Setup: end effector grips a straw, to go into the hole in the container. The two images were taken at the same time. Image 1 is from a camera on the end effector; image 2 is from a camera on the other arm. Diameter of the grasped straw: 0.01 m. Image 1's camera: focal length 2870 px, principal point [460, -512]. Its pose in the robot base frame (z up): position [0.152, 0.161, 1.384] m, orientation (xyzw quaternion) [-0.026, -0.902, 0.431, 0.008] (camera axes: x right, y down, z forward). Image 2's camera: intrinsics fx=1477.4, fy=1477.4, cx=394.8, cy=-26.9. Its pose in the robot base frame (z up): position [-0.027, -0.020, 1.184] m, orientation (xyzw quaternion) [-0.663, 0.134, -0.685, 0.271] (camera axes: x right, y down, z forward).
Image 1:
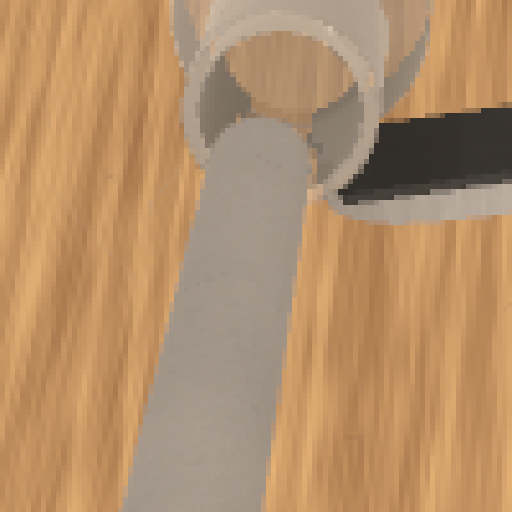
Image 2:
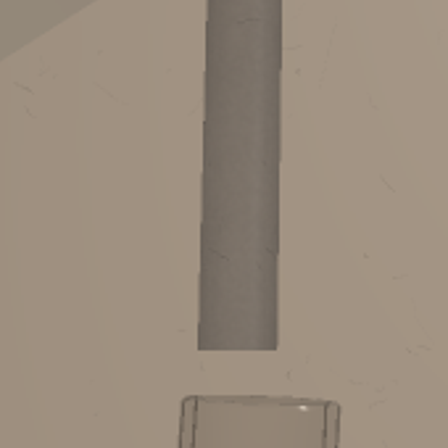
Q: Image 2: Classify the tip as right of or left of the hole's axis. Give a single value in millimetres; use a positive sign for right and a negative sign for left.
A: -3.4

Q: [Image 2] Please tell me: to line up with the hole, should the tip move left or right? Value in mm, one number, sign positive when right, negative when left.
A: 3.4

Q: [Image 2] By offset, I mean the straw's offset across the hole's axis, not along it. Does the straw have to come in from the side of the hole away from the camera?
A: Yes

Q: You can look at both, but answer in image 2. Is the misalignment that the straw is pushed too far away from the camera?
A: Yes

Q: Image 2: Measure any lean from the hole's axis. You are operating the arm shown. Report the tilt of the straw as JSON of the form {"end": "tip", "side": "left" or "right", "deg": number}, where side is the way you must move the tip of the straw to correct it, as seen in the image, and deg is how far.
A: {"end": "tip", "side": "left", "deg": 3}

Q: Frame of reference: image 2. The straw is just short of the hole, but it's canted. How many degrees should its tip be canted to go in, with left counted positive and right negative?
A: +3°

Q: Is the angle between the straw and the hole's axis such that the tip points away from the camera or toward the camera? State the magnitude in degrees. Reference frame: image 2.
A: 0 degrees
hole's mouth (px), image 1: [280, 112]
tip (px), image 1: [259, 166]
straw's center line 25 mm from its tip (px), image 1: [241, 261]
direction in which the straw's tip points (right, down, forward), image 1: [0.00, -0.10, 0.99]
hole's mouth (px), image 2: [261, 399]
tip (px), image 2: [237, 349]
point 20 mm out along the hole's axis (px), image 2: [271, 236]
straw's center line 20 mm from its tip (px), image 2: [240, 190]
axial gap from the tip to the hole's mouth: 5.8 mm
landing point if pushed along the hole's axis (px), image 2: [234, 397]
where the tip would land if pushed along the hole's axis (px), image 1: [263, 149]

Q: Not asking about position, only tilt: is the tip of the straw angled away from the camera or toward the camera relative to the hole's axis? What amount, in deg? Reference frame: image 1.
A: 3 degrees toward

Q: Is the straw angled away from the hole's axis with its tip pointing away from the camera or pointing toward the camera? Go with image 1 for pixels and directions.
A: toward

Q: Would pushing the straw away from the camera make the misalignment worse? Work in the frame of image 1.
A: Yes
